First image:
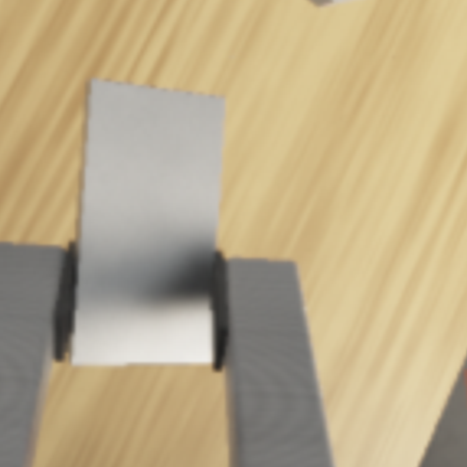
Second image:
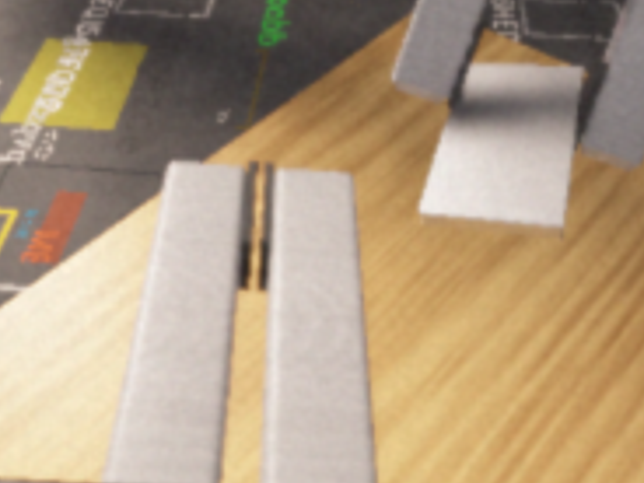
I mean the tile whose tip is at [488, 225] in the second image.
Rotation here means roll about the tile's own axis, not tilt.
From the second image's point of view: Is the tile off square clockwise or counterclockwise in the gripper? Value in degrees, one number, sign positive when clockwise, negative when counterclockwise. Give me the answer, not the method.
-23
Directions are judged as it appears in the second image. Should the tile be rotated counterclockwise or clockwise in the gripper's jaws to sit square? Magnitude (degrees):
23° clockwise
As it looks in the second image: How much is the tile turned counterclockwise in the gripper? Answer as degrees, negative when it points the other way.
23
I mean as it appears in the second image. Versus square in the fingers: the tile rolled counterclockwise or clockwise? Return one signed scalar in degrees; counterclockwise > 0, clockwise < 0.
23
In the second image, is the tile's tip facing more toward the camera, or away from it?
Toward
